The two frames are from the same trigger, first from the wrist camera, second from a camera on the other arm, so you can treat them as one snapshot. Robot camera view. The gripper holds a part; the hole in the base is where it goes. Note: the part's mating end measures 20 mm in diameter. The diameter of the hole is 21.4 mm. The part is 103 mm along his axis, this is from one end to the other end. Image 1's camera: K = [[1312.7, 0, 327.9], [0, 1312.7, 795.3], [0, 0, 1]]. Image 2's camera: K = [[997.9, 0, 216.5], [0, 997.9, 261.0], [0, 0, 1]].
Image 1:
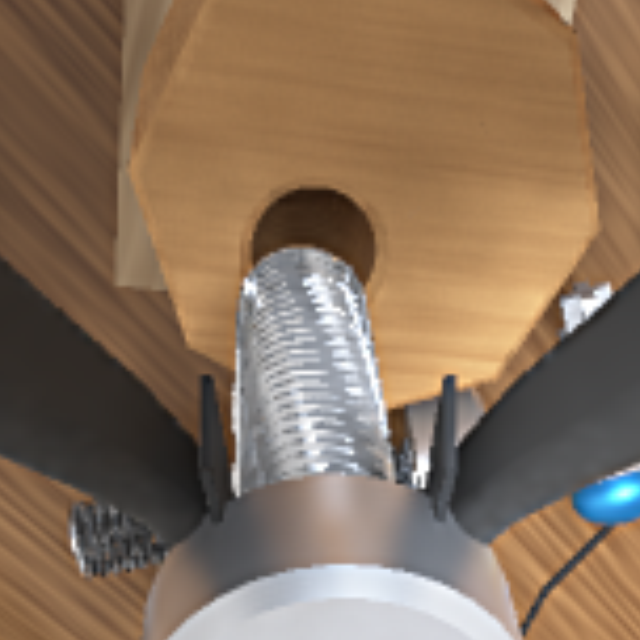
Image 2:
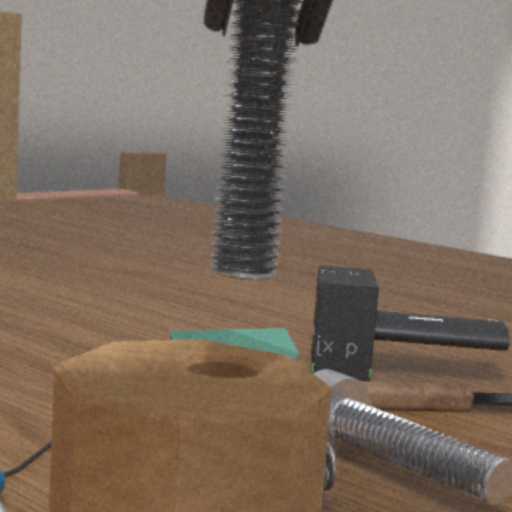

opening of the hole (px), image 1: [314, 257]
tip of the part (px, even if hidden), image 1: [301, 309]
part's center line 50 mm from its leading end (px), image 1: [314, 471]
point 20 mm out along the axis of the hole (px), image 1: [321, 302]
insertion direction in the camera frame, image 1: [-0.07, -0.66, 0.75]
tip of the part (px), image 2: [242, 273]
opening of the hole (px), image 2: [222, 365]
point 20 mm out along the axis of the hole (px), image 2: [227, 298]
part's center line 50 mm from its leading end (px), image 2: [258, 97]
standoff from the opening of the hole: 0.0280 m
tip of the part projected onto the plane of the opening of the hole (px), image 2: [236, 367]
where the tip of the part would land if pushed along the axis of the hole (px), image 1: [292, 244]

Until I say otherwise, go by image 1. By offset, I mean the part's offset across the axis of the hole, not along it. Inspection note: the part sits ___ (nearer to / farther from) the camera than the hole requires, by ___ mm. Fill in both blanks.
Nearer to, 2.6 mm

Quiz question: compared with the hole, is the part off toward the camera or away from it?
Toward it

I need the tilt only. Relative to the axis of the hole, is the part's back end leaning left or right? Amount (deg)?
left, 1 deg

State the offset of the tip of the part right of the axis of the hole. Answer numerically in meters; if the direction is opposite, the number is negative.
-0.0033

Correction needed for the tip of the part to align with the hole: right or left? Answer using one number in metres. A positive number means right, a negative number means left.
0.0033
